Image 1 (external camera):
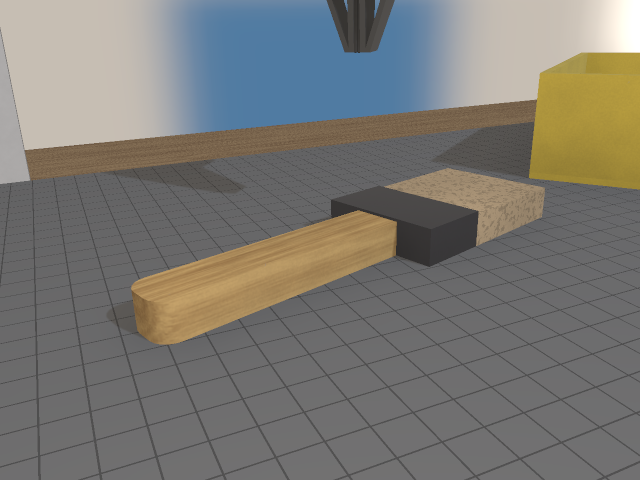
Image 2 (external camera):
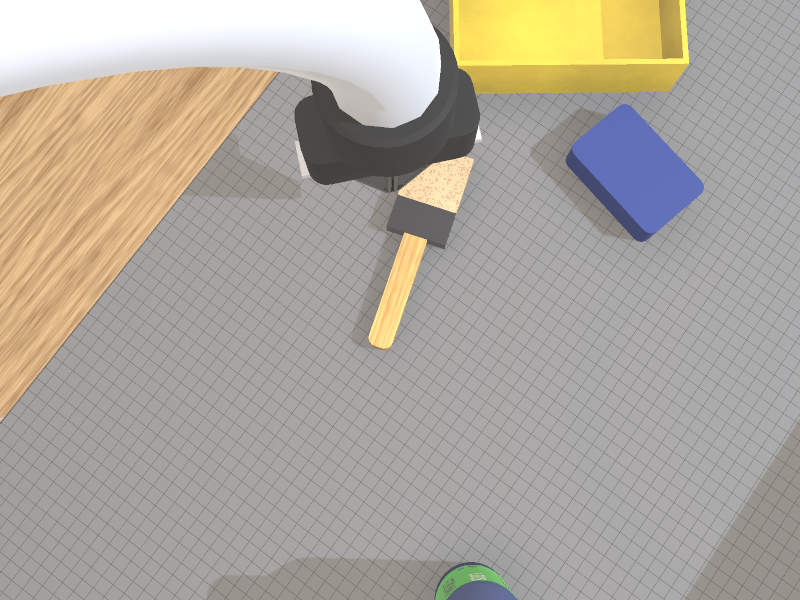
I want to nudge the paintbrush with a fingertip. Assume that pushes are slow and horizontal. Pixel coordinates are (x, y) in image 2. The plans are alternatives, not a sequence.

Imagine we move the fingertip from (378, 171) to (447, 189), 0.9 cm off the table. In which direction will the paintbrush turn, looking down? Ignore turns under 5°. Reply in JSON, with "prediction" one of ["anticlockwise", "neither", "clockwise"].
{"prediction": "clockwise"}

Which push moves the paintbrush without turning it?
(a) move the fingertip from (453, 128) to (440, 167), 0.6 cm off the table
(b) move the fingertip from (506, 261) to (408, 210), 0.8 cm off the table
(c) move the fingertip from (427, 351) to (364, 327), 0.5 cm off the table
(a)

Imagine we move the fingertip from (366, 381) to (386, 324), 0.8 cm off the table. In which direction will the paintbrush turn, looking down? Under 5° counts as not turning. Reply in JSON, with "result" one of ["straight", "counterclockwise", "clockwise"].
{"result": "straight"}

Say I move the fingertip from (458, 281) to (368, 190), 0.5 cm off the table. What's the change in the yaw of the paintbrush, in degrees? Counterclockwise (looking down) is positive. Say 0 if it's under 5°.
-39

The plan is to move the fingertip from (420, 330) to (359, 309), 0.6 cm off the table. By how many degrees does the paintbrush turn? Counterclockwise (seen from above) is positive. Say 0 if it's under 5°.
-22

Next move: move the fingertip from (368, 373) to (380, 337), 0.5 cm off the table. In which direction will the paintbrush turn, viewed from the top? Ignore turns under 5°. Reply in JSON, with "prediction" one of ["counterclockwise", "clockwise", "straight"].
{"prediction": "straight"}
